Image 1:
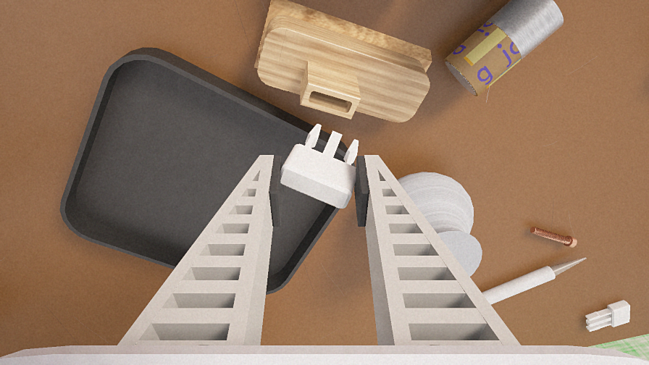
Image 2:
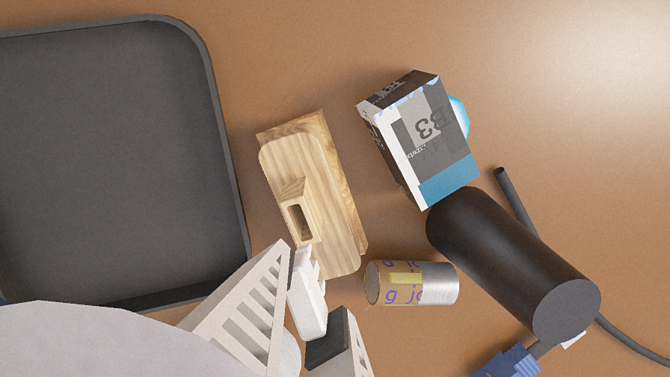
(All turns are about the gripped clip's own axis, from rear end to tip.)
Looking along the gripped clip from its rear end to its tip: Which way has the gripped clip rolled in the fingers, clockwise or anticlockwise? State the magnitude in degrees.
19° clockwise

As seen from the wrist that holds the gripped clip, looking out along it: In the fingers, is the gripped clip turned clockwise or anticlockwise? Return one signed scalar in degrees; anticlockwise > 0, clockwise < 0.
-19

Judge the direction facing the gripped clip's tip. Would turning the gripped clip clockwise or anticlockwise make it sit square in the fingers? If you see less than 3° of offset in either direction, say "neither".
clockwise

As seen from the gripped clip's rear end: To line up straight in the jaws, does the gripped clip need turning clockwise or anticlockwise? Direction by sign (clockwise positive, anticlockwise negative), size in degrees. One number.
-19
